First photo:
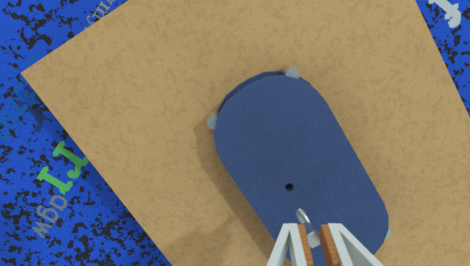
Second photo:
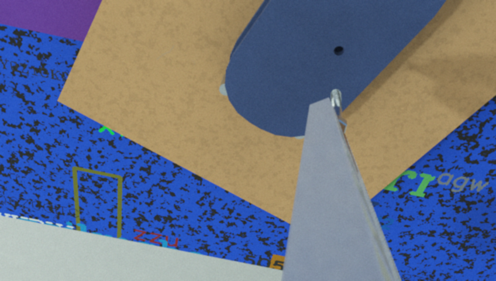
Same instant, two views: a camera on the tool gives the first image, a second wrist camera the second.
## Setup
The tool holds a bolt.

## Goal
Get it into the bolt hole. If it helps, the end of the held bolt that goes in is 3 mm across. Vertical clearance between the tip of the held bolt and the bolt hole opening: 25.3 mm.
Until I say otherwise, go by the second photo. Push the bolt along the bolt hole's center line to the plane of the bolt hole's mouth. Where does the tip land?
(330,54)
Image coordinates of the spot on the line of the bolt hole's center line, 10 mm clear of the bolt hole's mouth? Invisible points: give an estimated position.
(341,64)
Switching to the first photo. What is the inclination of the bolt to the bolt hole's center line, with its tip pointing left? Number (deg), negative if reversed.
2
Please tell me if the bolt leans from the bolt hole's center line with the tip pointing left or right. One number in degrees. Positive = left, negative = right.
2
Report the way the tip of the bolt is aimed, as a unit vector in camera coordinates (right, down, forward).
[-0.06, -0.25, 0.97]
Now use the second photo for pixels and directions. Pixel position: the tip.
(335,93)
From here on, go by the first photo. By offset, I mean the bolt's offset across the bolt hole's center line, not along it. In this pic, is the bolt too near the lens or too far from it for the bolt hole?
Too near
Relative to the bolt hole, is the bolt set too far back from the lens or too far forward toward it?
Too far forward toward the lens, 2.8 mm.
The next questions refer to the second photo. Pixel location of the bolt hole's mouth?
(338,50)
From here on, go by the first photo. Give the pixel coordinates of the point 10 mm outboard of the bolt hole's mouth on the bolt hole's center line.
(293,199)
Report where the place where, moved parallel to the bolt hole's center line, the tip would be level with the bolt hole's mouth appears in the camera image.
(289,180)
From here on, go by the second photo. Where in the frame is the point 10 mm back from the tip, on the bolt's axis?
(336,112)
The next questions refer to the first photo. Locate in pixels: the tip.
(300,212)
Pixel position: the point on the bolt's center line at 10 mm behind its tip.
(307,227)
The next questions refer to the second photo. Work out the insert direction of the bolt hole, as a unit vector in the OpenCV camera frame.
[0.08, -0.59, 0.80]
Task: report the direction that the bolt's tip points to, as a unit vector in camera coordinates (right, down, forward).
[0.14, -0.58, 0.80]
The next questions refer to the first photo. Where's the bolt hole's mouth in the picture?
(289,187)
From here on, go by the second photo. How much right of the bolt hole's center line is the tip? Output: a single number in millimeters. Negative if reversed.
-2.7
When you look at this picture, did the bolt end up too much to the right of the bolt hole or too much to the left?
left
